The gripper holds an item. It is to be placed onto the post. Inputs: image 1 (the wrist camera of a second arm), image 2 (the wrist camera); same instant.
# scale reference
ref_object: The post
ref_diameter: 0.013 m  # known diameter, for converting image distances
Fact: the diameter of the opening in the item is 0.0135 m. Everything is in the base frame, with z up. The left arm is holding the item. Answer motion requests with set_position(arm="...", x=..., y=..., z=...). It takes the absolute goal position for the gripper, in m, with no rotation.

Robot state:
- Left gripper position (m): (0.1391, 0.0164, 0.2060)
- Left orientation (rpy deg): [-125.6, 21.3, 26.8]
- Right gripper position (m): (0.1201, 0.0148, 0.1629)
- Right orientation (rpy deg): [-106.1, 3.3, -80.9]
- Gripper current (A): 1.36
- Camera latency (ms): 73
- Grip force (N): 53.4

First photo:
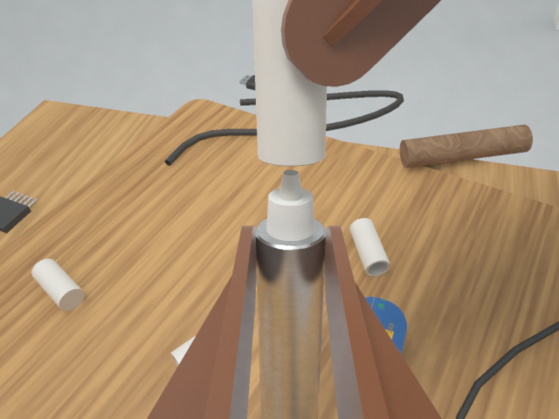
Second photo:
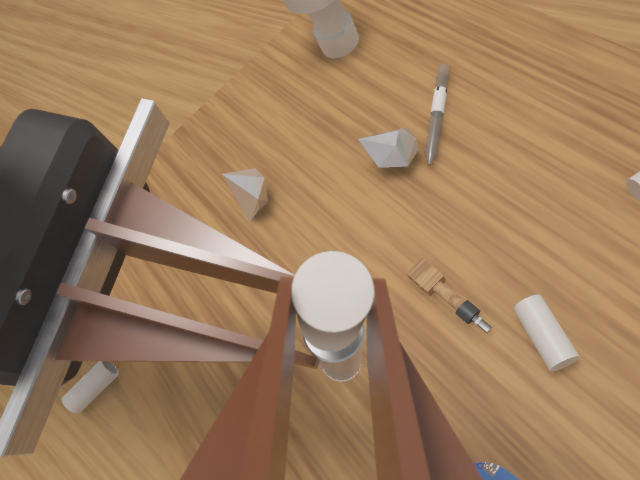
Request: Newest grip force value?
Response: 53.4 N
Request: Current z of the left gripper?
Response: 0.2060
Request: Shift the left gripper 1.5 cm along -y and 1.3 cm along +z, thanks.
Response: set_position(arm="left", x=0.1391, y=0.0014, z=0.2190)
